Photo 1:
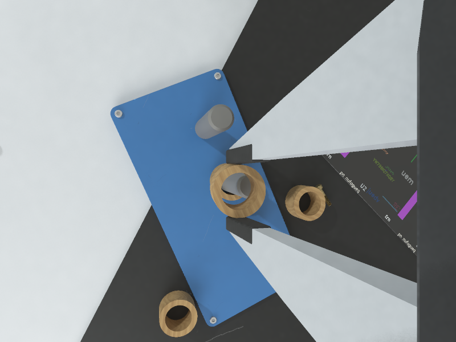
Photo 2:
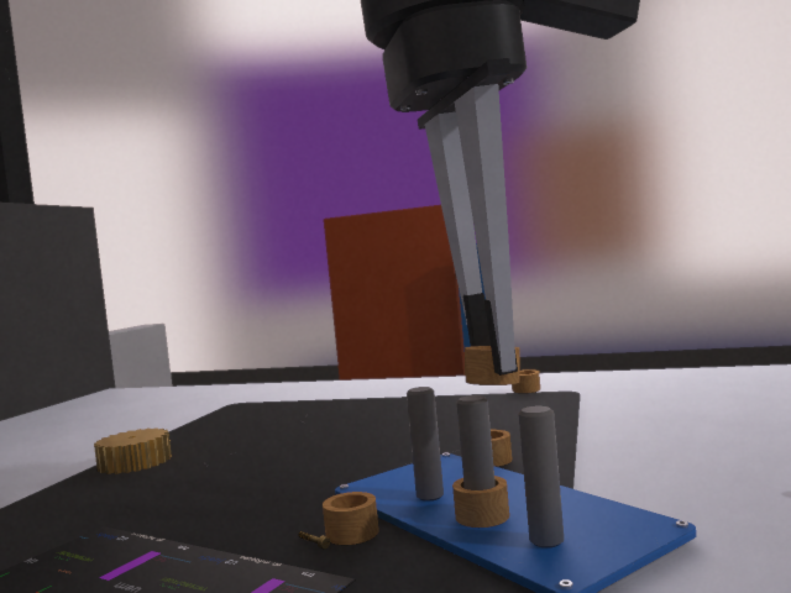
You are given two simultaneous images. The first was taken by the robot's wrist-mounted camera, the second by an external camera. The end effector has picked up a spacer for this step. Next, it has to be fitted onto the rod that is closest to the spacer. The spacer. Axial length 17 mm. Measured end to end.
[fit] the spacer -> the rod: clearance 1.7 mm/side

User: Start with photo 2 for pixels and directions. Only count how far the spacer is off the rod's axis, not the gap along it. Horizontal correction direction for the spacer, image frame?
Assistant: left

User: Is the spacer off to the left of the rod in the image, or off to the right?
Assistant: It's off to the right.

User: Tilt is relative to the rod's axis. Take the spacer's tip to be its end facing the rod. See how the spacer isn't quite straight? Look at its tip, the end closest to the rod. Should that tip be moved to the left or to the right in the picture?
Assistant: Right

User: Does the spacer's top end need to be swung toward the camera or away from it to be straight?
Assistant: The top end needs to be swung toward the camera.

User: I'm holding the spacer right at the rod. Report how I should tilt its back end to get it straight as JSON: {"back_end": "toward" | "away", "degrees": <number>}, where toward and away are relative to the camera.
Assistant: {"back_end": "toward", "degrees": 3.8}

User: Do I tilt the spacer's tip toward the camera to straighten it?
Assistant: No.

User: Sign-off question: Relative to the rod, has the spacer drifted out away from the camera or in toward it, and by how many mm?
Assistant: Out away from the camera, 3.5 mm
